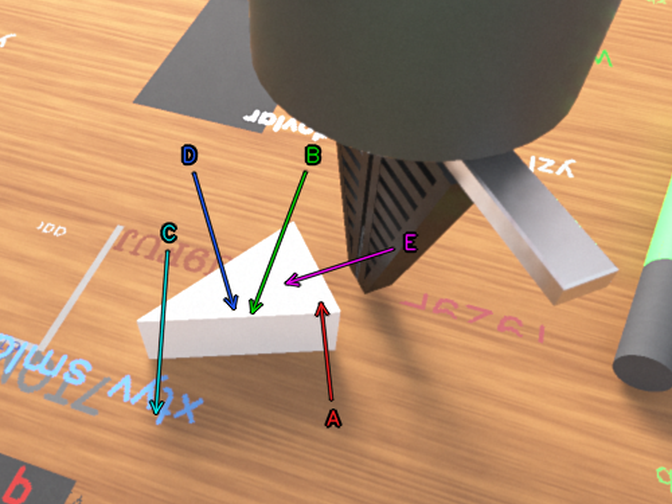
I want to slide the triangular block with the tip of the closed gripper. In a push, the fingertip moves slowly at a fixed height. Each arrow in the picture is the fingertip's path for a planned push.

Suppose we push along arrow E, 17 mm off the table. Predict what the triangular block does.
It slides along with almost no turn.

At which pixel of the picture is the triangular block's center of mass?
(259, 303)

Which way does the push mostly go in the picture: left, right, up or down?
left
